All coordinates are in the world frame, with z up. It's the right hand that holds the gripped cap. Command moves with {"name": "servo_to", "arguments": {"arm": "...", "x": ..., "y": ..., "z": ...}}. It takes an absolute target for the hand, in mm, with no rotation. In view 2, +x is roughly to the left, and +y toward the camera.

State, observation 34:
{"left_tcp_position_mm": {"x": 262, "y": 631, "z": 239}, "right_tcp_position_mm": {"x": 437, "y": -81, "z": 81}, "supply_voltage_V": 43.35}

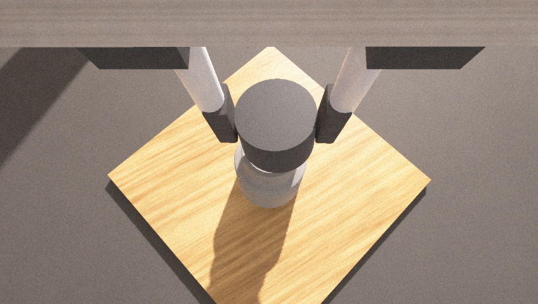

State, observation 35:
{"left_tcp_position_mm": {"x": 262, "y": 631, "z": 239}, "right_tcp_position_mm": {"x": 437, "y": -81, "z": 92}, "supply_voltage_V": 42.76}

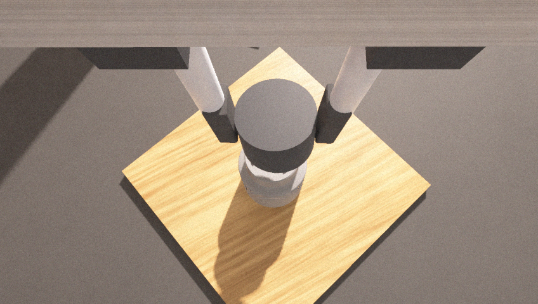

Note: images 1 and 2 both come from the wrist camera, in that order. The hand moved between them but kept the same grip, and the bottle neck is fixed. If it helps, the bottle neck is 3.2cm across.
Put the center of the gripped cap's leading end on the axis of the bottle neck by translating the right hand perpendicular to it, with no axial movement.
{"name": "servo_to", "arguments": {"arm": "right", "x": 440, "y": -82, "z": 92}}
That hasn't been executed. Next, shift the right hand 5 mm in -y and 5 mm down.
{"name": "servo_to", "arguments": {"arm": "right", "x": 437, "y": -86, "z": 87}}
